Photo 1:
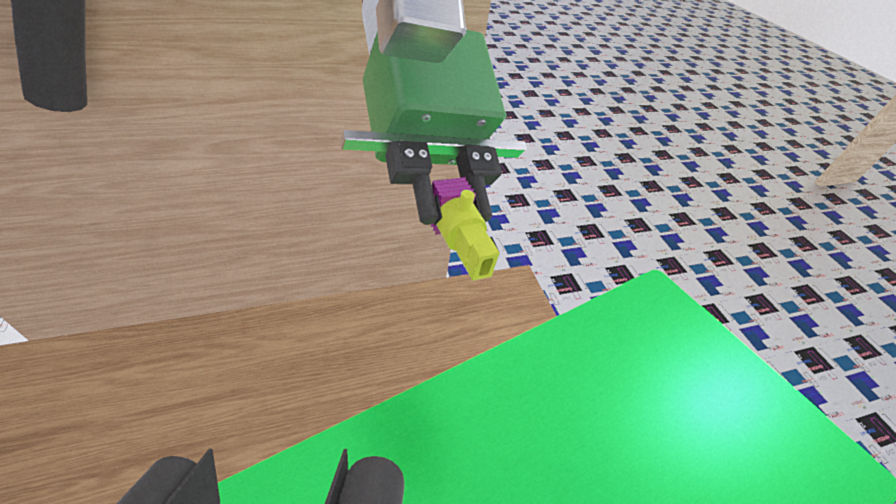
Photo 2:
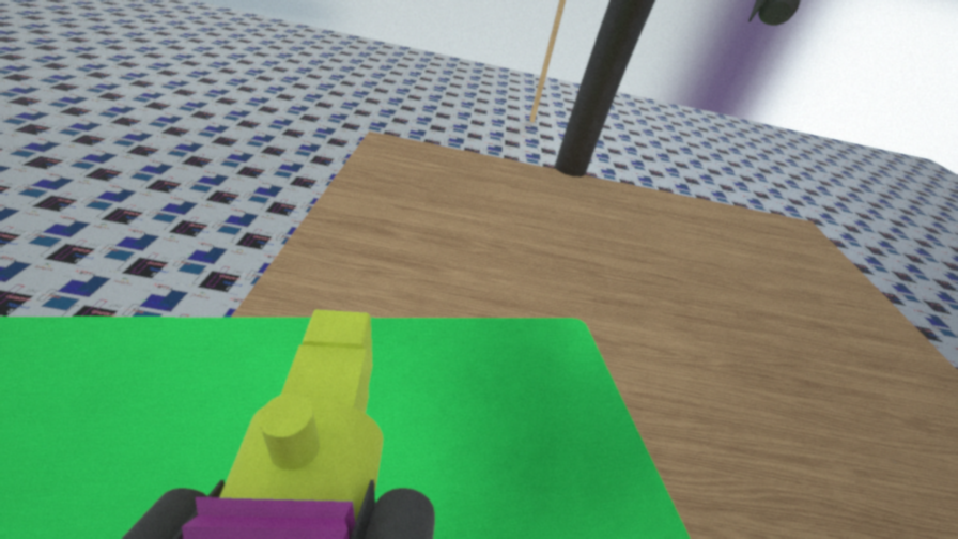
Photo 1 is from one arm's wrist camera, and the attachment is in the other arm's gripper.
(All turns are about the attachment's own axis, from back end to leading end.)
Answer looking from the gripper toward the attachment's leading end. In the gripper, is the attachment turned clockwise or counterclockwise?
Clockwise

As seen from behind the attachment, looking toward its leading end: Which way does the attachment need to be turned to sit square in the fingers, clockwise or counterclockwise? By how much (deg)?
7° counterclockwise

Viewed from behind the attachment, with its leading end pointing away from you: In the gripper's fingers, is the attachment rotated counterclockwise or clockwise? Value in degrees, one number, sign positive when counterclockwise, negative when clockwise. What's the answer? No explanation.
-7
